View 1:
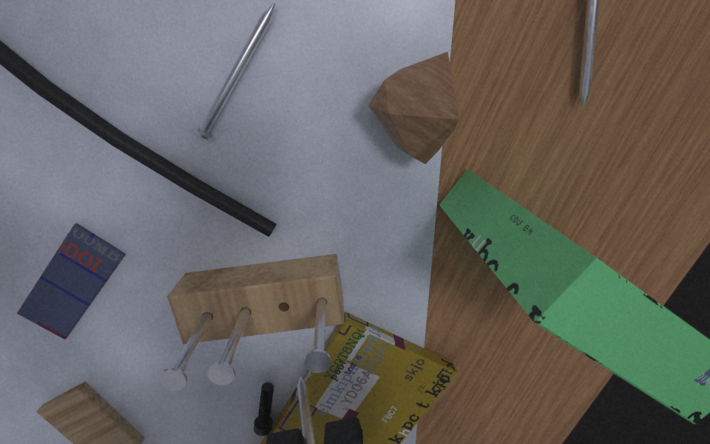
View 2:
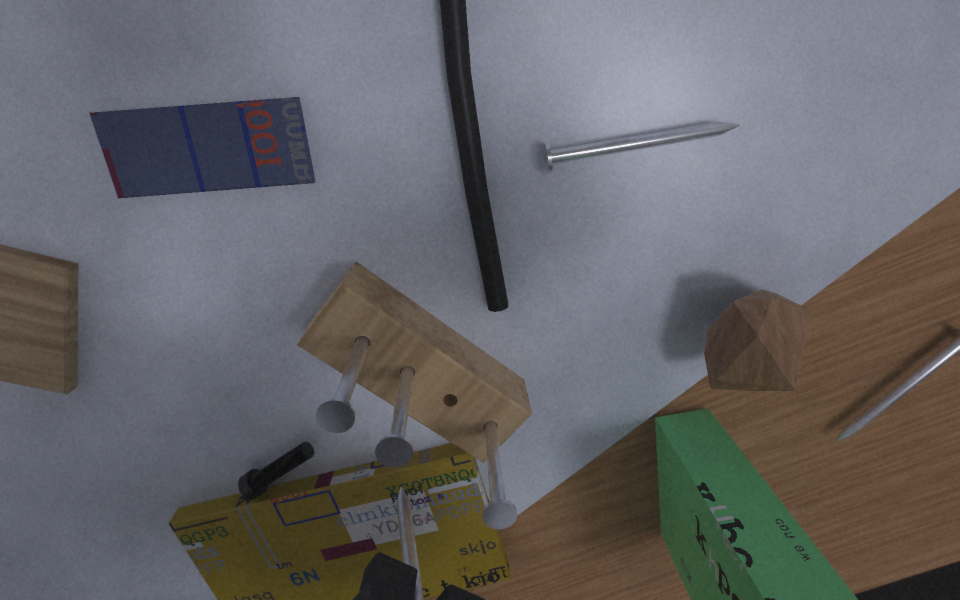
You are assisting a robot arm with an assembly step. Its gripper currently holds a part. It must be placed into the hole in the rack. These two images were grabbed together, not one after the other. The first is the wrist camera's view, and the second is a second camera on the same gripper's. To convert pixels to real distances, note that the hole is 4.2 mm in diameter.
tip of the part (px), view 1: (300, 377)
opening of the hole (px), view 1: (283, 306)
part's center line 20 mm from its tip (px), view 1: (305, 413)
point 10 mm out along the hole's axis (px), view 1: (280, 321)
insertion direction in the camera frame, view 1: [-0.04, -0.35, 0.94]
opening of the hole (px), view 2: (450, 400)
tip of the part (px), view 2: (401, 487)
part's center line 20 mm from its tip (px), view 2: (408, 545)
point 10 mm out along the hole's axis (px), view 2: (449, 420)
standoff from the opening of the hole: 9.8 mm
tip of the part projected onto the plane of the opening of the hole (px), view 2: (404, 465)
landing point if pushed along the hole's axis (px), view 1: (302, 360)

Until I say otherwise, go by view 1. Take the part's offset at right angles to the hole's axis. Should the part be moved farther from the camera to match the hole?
No

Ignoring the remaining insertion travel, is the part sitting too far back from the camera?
Yes.

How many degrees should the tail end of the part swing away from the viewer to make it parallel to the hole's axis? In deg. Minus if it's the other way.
7

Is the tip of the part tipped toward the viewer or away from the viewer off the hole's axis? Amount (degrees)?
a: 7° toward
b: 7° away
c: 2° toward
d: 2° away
b

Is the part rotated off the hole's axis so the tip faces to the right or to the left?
left

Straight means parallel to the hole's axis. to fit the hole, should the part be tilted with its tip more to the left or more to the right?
right
